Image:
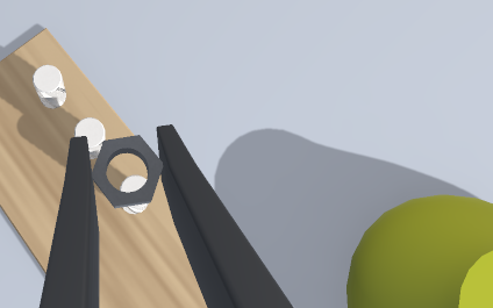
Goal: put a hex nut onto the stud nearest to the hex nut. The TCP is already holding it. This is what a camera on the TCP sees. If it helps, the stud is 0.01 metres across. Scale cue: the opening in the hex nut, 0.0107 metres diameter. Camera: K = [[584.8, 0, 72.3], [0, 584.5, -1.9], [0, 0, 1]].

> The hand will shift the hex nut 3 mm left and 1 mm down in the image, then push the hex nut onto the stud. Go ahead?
No. That move goes the wrong way. Shift the hex nut 3 mm right and 1 mm down in the image. Then slide it straight on.
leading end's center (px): (126, 173)
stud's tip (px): (136, 191)
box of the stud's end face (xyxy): [120, 174, 151, 207]
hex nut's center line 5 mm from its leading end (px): (127, 171)
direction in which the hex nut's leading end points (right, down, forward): [0.08, 0.40, 0.91]
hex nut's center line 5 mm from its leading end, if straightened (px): (127, 171)
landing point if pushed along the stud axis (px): (125, 186)
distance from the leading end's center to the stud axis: 4 mm
